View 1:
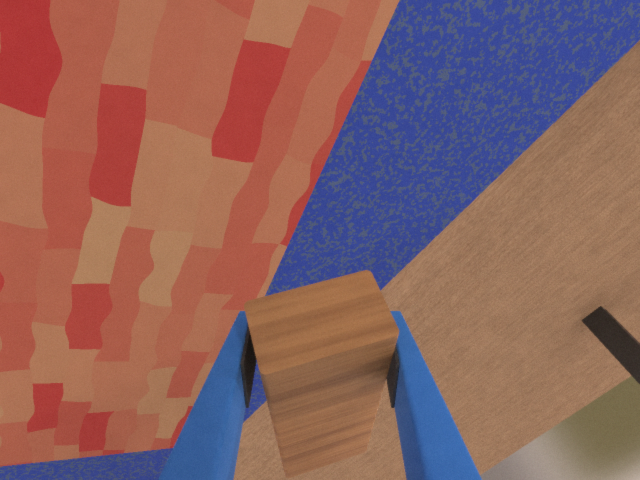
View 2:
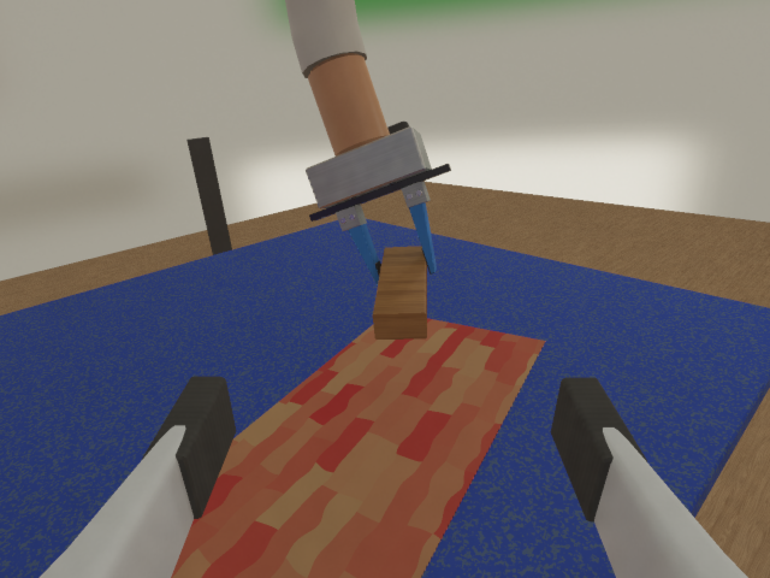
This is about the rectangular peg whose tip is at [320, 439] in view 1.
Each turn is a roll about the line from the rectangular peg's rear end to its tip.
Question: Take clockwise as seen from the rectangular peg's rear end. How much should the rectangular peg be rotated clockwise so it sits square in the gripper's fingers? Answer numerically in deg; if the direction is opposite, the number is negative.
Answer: 17
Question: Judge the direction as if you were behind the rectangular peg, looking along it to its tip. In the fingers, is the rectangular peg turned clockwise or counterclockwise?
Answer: counterclockwise
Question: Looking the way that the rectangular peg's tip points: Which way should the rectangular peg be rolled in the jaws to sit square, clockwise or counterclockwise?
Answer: clockwise
